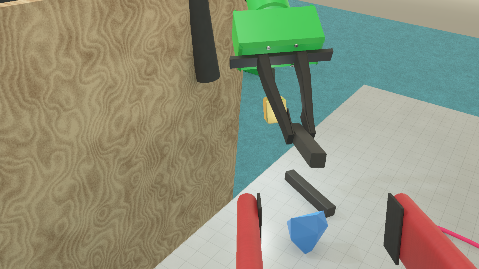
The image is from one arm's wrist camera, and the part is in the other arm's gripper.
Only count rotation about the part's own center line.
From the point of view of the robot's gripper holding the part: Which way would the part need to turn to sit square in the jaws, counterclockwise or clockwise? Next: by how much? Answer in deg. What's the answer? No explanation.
Clockwise, 8°
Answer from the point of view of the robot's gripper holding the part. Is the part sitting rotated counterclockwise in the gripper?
Yes
